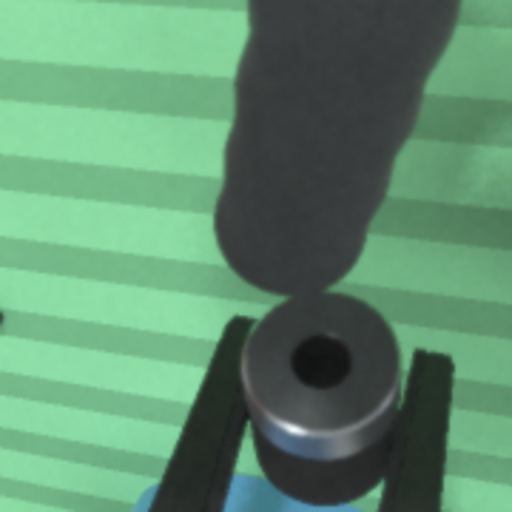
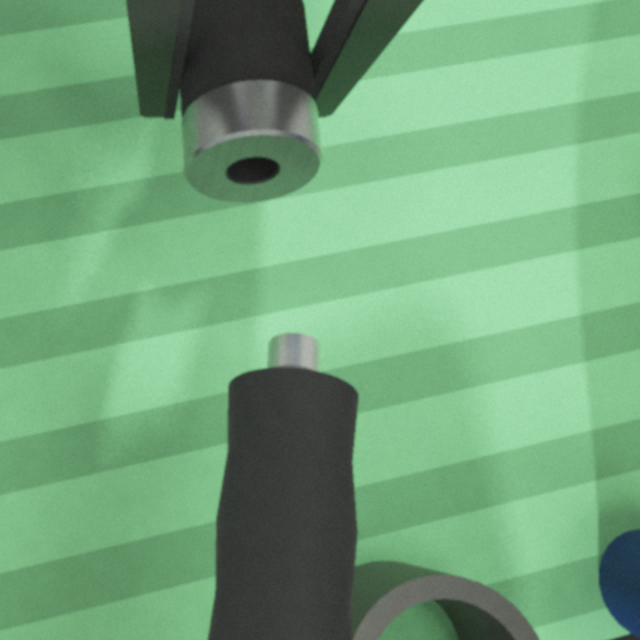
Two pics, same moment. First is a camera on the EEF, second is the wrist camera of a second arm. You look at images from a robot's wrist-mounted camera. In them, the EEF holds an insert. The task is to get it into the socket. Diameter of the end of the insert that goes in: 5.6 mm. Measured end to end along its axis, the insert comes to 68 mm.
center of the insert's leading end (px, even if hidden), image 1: (284, 245)
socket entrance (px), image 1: (321, 360)
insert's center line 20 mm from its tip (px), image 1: (307, 161)
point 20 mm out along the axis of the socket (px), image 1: (317, 272)
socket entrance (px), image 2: (252, 171)
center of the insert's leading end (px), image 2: (294, 343)
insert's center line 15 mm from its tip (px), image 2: (287, 478)
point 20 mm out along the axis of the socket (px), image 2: (265, 333)
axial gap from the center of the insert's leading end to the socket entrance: 21 mm
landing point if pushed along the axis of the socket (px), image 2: (278, 179)
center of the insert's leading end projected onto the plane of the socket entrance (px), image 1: (292, 338)
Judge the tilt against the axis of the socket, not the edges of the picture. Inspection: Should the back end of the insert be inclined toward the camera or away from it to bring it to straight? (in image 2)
The back end should be inclined 8° away from the camera.
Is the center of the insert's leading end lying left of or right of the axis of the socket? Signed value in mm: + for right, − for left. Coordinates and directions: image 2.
+3
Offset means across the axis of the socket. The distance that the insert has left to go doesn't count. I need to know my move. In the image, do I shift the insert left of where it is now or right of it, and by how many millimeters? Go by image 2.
Left of it, 3 mm
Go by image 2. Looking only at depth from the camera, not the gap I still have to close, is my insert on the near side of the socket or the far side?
It's on the far side.
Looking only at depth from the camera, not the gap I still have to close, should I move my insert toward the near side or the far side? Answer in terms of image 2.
Toward the near side.
